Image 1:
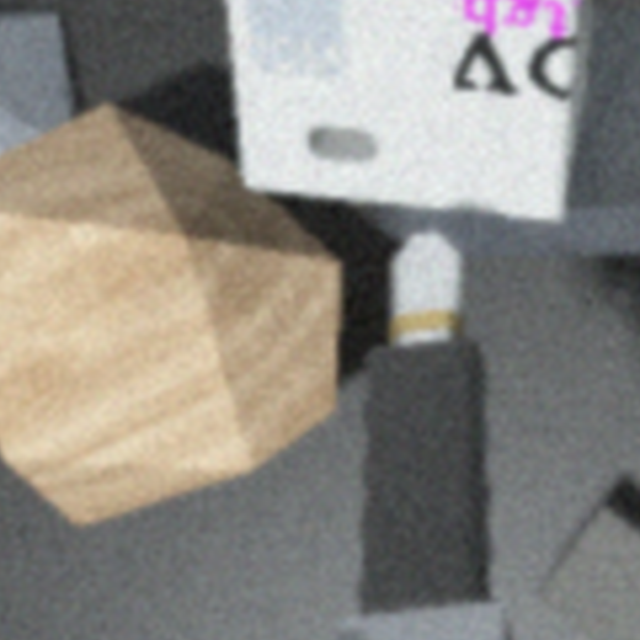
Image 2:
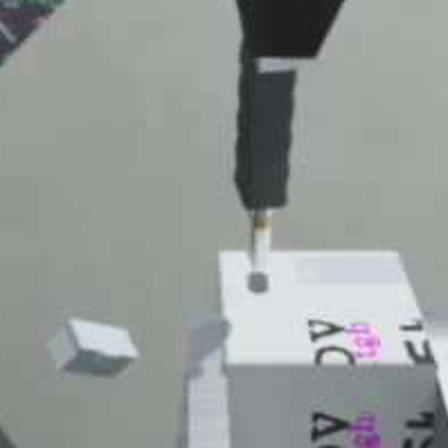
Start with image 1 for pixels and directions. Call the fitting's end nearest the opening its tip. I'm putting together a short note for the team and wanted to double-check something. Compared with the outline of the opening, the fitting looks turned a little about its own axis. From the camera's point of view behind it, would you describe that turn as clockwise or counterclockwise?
Counterclockwise
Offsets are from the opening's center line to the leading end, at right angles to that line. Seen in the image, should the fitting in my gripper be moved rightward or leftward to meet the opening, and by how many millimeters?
Leftward, 7 mm
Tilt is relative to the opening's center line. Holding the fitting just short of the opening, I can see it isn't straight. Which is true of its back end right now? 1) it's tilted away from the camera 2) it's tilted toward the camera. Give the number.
2
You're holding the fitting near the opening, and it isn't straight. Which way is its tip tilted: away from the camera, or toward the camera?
away
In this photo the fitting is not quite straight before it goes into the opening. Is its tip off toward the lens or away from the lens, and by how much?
Away from the lens, 2°
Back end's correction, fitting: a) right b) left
b
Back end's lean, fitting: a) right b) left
a
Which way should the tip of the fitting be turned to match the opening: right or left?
Right
